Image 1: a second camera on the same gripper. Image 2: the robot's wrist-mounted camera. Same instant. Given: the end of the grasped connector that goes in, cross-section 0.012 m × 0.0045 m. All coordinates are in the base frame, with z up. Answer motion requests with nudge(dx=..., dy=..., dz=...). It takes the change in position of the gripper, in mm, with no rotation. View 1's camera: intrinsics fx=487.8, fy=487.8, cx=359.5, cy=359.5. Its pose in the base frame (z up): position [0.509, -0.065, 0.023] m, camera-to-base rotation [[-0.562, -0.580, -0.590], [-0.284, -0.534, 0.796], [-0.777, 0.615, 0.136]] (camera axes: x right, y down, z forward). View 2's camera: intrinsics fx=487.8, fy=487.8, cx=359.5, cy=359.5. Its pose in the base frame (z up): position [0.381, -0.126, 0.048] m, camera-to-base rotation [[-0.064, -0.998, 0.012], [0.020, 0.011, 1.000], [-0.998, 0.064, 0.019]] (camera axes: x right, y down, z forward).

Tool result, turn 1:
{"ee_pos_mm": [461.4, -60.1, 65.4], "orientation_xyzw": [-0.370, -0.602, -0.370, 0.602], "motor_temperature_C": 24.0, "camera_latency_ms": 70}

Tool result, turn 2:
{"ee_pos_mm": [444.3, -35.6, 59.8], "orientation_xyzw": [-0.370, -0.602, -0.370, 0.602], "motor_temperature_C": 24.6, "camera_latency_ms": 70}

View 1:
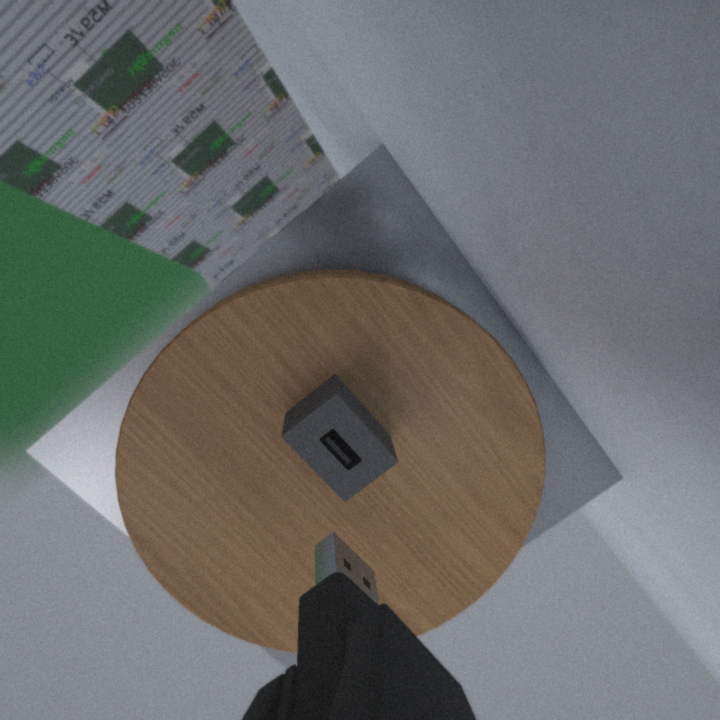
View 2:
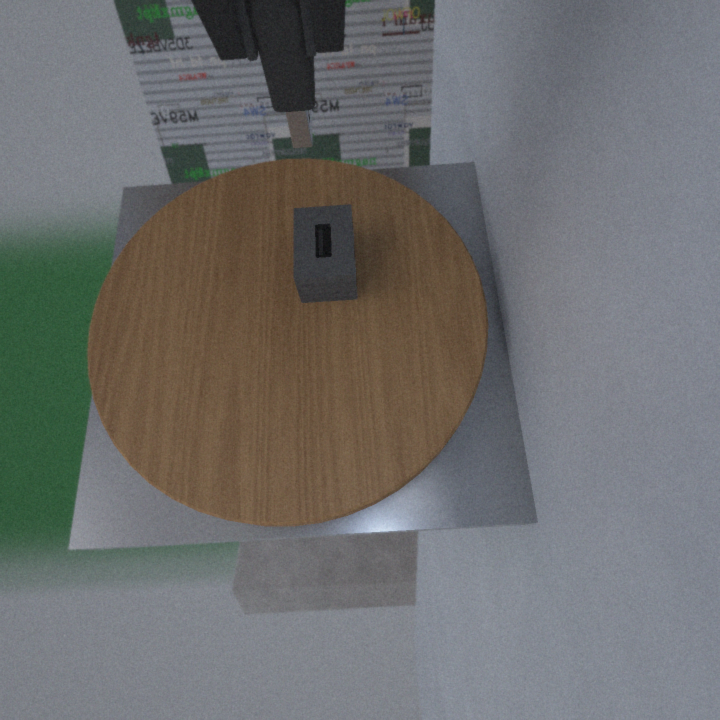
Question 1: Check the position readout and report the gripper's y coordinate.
-35.6 mm
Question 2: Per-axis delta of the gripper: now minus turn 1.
[-17.1, 24.5, -5.6]
